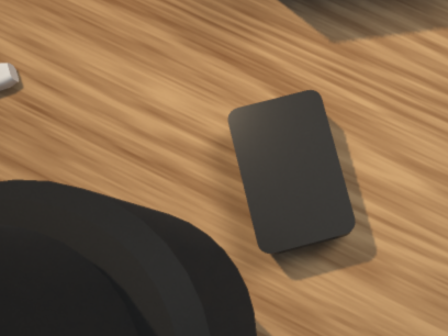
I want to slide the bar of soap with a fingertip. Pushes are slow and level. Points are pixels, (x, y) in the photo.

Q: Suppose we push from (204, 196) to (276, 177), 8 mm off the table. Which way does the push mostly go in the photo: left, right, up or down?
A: right

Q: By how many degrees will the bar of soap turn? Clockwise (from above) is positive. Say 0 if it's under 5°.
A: 0
